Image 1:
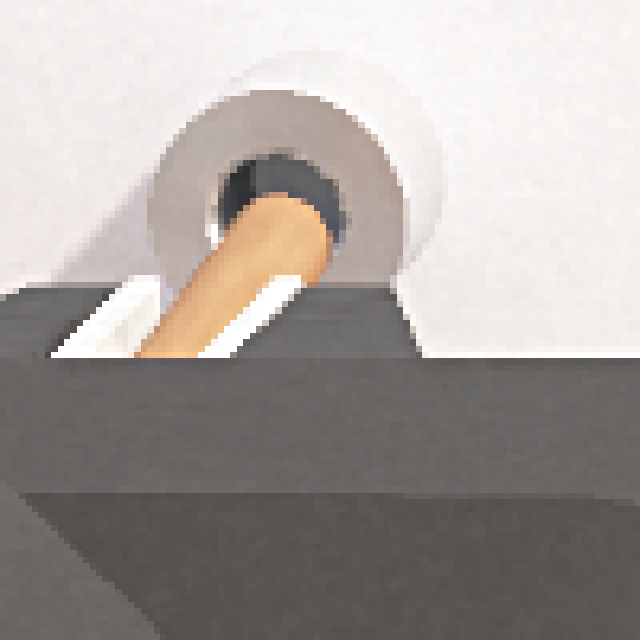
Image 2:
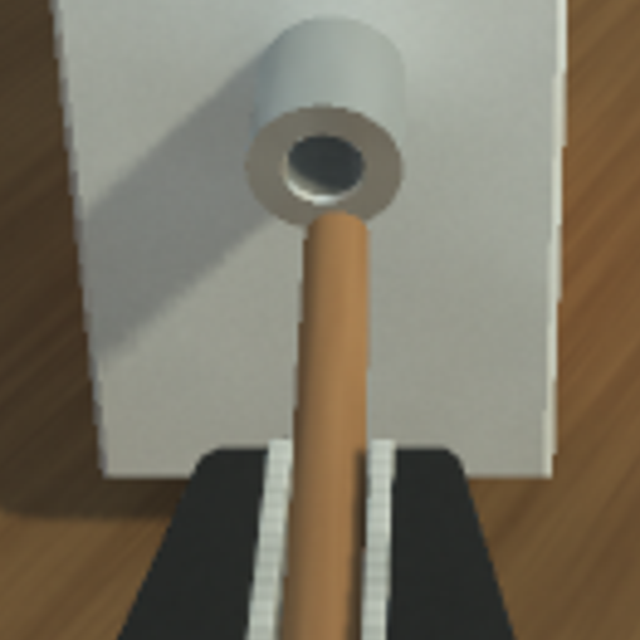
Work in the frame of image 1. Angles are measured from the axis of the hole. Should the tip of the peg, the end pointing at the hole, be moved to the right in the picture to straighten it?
Yes

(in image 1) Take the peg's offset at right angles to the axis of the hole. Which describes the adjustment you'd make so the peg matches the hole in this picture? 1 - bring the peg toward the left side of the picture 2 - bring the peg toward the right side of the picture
1
